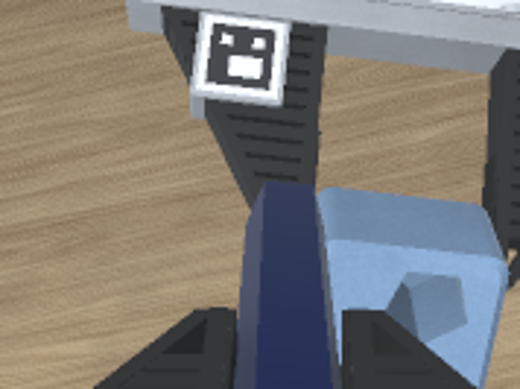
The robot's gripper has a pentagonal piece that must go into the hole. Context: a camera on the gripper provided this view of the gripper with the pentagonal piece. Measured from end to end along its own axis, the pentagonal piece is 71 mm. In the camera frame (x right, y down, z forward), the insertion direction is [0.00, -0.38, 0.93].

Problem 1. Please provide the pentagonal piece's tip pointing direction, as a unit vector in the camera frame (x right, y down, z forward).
[-0.02, -0.28, 0.96]
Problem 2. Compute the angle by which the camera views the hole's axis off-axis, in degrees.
30
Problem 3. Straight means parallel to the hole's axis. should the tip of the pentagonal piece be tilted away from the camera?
no
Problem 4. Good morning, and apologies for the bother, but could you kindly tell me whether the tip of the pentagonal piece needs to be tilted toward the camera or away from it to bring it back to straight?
Toward
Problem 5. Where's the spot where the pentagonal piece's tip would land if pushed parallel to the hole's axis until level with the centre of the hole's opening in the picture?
(286, 203)
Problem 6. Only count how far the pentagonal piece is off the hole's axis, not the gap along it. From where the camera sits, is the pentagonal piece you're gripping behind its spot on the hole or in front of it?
In front
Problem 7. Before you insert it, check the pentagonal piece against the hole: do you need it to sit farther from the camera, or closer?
Farther
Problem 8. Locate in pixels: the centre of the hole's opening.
(427, 306)
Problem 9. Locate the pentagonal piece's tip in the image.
(286, 213)
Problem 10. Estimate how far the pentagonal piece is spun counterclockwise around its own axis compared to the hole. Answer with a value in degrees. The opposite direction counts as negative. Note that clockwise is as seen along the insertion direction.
2
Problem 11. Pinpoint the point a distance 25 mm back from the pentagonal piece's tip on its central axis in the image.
(287, 272)
